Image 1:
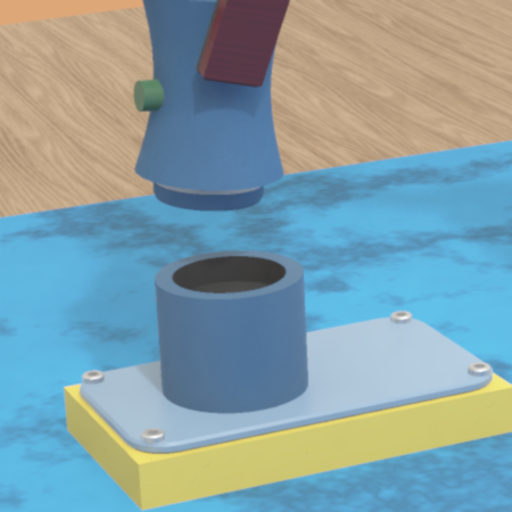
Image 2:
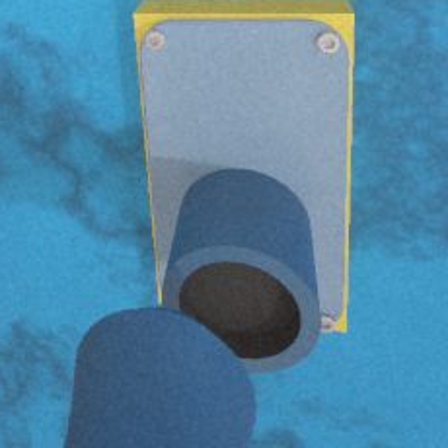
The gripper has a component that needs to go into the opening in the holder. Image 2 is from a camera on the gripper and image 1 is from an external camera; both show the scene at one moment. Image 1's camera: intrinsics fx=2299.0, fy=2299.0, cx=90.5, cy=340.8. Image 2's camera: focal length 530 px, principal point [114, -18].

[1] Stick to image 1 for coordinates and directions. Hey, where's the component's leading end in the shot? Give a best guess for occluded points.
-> [208, 196]
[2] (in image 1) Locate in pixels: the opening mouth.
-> [228, 274]
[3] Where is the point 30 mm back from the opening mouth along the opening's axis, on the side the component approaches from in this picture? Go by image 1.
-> [222, 167]
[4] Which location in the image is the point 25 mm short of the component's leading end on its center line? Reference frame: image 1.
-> [211, 107]
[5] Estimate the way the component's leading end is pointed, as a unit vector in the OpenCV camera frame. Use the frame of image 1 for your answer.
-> [-0.02, 0.94, 0.33]
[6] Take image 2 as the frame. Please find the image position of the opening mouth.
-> [238, 311]
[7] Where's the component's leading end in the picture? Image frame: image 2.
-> [167, 361]
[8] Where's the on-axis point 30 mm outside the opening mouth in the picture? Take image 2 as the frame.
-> [230, 435]
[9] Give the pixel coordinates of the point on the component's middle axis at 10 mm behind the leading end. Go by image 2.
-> [159, 400]
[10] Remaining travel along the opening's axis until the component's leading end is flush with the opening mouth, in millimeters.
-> 17.6 mm
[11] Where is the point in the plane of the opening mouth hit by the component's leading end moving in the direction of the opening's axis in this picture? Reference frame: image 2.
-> [178, 298]
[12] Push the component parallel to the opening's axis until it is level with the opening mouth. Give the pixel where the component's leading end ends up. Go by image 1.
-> [211, 258]
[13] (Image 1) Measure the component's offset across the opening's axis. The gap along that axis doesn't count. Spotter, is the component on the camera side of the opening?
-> No
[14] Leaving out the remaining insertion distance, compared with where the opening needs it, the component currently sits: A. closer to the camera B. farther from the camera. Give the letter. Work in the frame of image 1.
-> B
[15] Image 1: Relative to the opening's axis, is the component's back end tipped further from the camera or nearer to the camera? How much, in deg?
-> 1° further
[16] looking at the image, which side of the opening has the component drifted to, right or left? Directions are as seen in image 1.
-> left
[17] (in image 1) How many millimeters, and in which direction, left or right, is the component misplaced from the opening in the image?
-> 4.4 mm, left
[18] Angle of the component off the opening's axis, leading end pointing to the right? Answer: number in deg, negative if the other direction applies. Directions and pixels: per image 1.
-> -5
